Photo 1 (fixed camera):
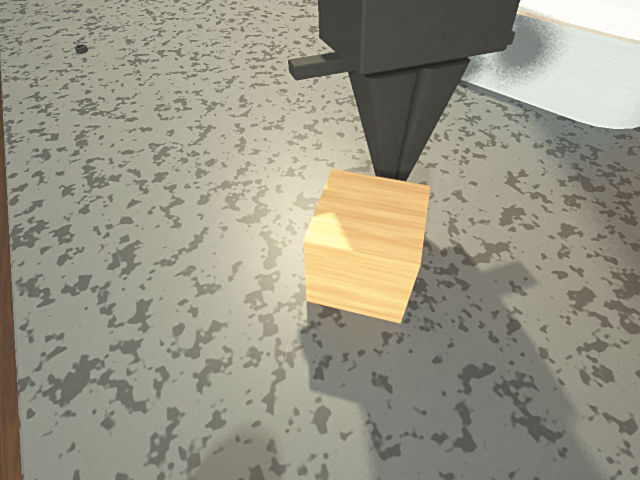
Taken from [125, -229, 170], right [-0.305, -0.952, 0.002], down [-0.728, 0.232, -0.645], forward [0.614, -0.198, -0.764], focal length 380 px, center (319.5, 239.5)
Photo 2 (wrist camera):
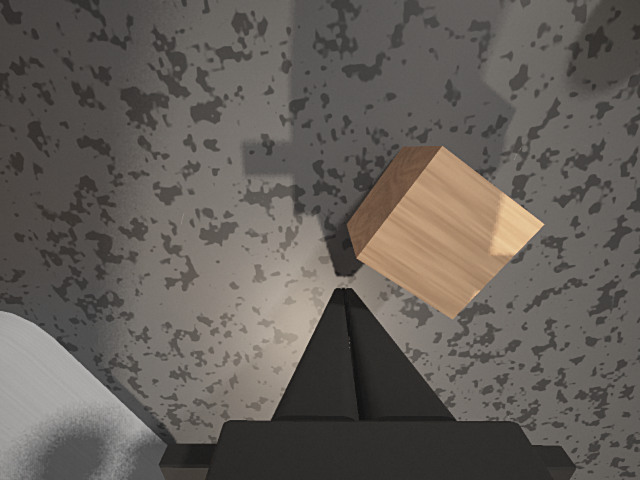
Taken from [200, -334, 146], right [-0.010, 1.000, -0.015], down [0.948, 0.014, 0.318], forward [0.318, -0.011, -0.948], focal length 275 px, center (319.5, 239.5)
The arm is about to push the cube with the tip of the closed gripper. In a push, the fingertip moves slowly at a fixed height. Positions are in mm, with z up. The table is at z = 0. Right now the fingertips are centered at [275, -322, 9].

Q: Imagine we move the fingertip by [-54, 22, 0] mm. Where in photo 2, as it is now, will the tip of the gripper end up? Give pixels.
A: [391, 195]

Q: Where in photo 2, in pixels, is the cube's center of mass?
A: [425, 224]

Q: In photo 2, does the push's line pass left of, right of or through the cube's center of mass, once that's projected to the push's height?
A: Left of it

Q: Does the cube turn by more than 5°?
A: Yes.
